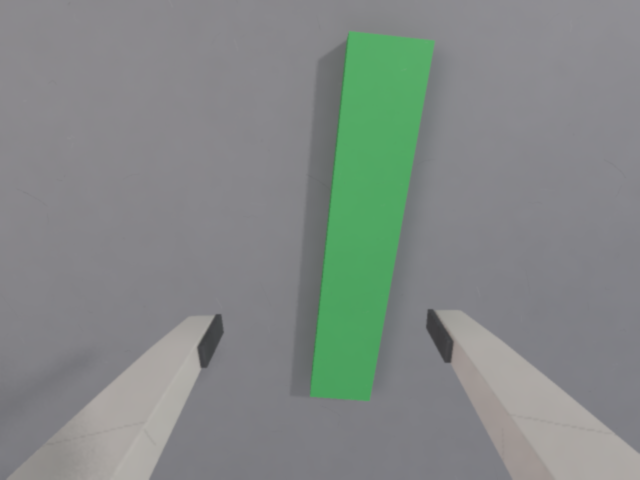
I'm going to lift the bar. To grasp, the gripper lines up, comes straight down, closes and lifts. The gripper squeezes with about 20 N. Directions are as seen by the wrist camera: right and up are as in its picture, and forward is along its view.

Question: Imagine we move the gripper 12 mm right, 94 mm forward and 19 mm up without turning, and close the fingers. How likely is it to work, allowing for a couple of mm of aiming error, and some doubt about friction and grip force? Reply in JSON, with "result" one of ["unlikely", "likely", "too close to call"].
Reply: {"result": "too close to call"}
